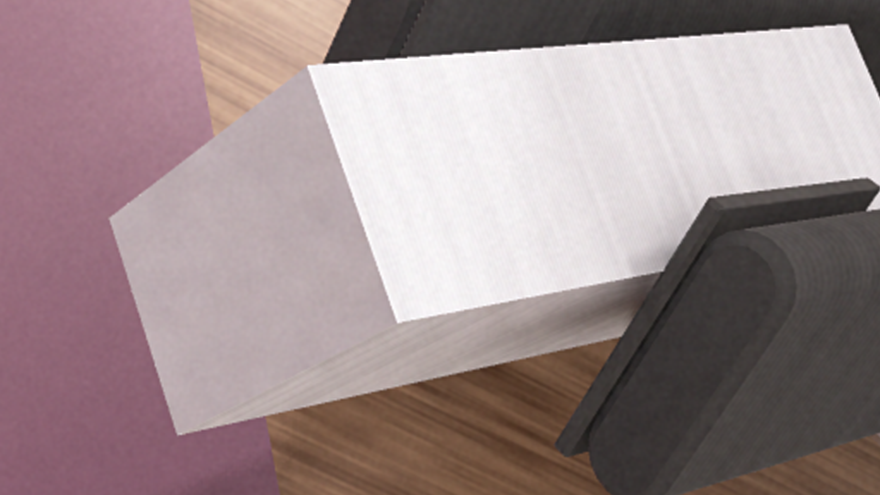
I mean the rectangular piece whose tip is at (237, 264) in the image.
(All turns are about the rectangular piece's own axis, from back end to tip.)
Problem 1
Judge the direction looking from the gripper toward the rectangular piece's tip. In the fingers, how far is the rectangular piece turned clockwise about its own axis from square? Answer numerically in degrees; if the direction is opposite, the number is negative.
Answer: -31
